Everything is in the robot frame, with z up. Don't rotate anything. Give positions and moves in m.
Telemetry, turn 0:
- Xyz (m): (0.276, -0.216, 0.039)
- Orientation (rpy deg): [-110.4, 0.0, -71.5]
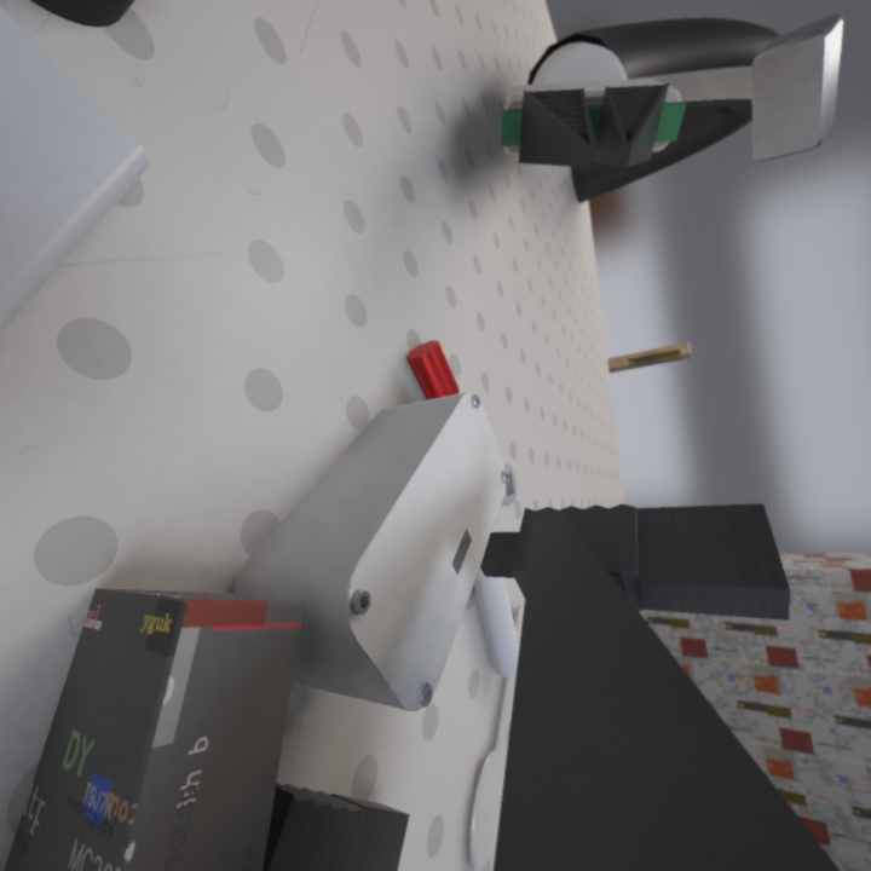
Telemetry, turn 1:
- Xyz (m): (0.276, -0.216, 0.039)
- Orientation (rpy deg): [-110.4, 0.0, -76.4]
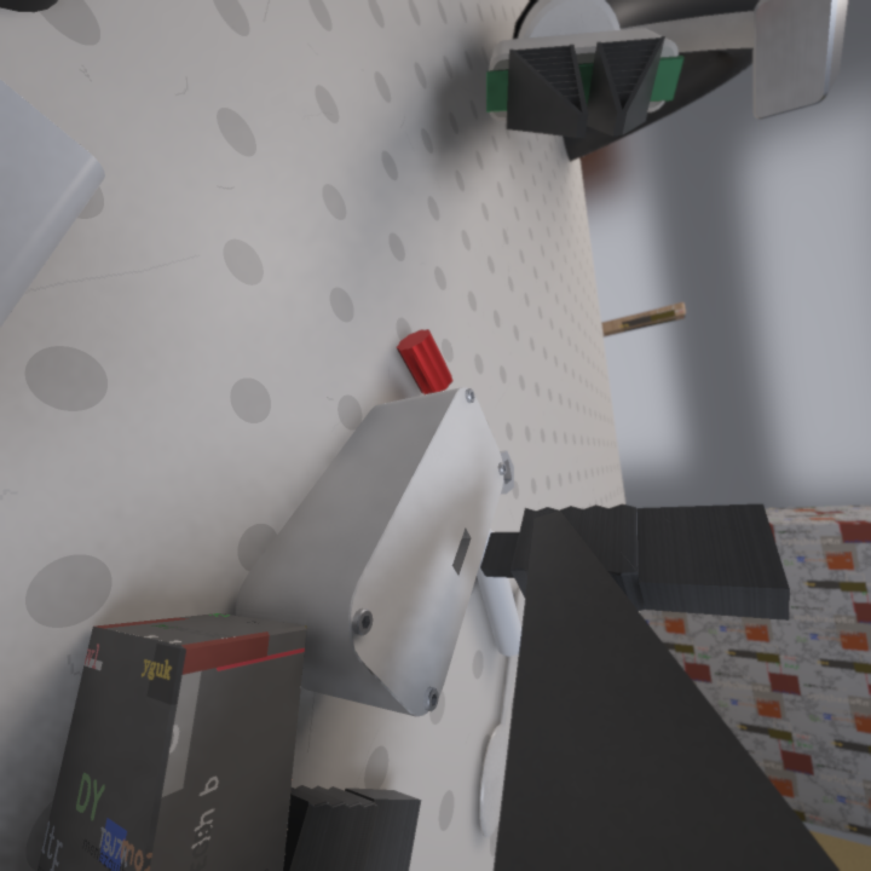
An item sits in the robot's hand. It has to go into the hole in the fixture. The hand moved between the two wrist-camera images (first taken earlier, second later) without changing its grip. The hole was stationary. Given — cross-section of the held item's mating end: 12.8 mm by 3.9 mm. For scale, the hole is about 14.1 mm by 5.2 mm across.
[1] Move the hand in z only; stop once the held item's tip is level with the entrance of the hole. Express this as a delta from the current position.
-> (0.000, 0.000, -0.008)
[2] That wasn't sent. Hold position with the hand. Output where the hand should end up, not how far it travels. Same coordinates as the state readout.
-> (0.276, -0.216, 0.039)
